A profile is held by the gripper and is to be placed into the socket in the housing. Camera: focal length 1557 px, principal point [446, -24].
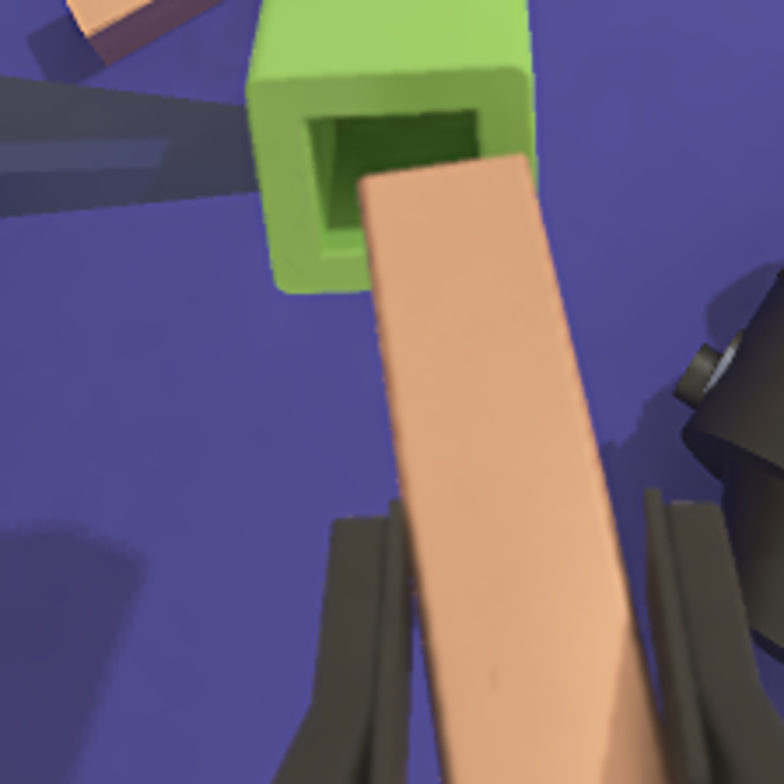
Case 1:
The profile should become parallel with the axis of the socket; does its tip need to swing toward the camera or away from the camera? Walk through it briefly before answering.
If it were straight, the profile would be seen about 39° from end-on
It's seen about 55° from end-on
Its tail end leans 55 - 39 = 16° away from the camera, so its tip points toward the camera
Answer: away
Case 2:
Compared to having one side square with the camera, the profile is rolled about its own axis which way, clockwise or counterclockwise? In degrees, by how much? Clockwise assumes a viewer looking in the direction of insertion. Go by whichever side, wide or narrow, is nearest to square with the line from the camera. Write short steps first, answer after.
Across its tip, its midline runs from [362, 229] to [528, 203]
Square to the camera, that would run from [363, 232] to [528, 200]
So it's rolled about 4° clockwise
Answer: 4 deg clockwise
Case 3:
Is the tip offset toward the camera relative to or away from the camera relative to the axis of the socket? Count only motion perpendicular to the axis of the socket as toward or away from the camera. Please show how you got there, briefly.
Tip at [446, 216], socket at [398, 185]
Gap along the axis ≈ 8.1 mm
Pushed straight in, it lands at [446, 161]
Its miss has a component of 25.1 px toward the camera
Scale that way ≈ 8.51 px/mm
Offset = 25.1 / 8.51 = 2.9 mm
Answer: toward
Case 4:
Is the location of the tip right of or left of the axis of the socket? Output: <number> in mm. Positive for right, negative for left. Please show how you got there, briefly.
Tip at [446, 216], socket at [398, 185]
Gap along the axis ≈ 8.1 mm
Pushed straight in, it lands at [446, 161]
Its miss has a component of 47.6 px right
Scale that way ≈ 10.6 px/mm
Offset = 47.6 / 10.6 = 4.5 mm
Answer: 4.5
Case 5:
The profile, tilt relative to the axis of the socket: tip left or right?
left
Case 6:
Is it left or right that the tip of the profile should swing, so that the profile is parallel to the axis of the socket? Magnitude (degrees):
9 deg right
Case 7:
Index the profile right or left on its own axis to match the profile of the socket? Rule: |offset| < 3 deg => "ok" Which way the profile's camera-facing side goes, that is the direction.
ok
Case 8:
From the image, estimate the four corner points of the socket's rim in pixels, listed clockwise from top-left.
[306, 121], [476, 113], [485, 246], [323, 253]
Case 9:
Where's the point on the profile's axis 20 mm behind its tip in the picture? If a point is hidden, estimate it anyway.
[483, 419]
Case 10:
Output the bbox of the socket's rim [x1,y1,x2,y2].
[306, 113, 485, 253]
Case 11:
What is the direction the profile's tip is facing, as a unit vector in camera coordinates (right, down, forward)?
[-0.15, -0.71, 0.69]
